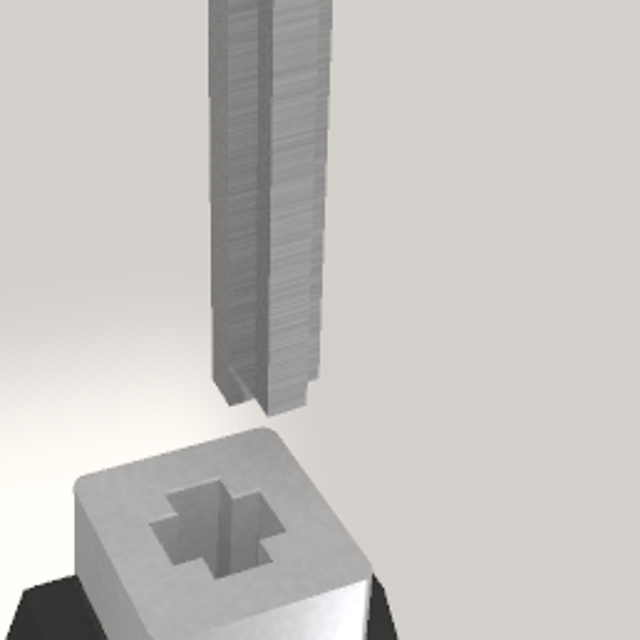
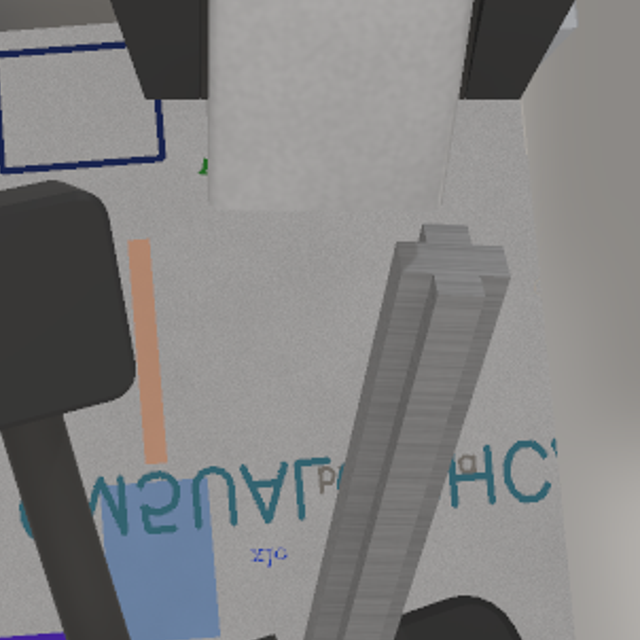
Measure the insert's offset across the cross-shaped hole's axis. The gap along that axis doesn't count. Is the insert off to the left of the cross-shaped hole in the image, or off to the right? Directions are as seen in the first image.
It's off to the right.
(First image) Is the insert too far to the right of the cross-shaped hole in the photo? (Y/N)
Y
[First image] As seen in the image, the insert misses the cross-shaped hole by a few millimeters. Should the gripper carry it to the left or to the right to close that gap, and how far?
To the left, 3.4 mm
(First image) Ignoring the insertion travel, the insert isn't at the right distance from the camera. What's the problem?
It's too far from the camera.
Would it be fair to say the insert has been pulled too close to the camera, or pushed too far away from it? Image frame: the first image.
pushed
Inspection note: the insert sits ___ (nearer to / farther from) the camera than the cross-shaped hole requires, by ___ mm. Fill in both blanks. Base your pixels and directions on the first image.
Farther from, 15.6 mm
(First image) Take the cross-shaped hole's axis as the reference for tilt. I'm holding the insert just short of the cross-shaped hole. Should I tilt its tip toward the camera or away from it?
Toward the camera.
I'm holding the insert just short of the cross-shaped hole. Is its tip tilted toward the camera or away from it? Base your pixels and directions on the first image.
Away from the camera.
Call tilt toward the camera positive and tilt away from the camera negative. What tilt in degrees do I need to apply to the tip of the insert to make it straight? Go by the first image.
+5°
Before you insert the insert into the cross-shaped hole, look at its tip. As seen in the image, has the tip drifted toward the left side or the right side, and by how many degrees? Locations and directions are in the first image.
The right side, 2 degrees
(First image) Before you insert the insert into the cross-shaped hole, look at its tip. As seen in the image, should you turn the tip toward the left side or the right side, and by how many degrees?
The left side, 2 degrees
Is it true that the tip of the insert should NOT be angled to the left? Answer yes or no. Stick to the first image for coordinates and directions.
no
